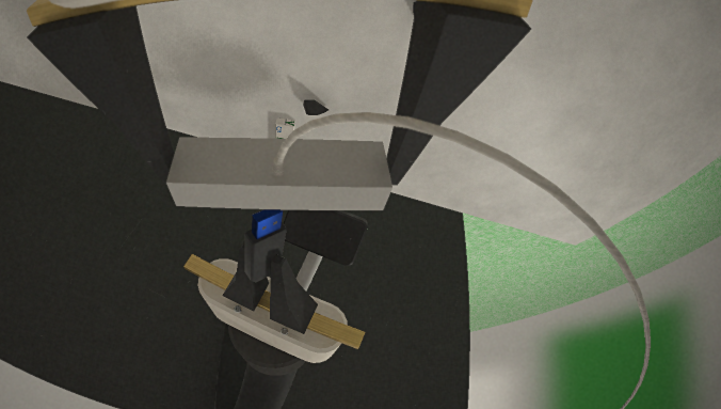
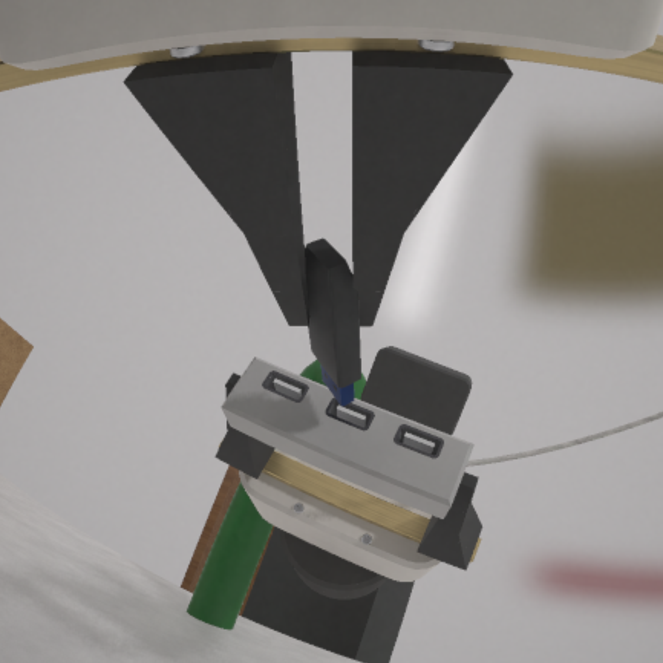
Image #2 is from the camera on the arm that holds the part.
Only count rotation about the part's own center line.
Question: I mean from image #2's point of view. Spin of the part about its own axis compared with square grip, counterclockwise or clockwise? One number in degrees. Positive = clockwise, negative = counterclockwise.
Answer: -31
